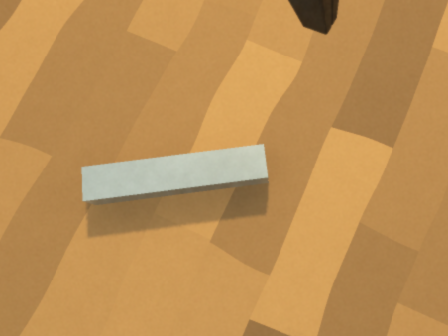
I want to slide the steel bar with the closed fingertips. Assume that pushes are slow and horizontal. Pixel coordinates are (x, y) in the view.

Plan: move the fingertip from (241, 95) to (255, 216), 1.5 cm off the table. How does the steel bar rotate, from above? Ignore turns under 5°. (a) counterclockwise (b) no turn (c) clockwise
c
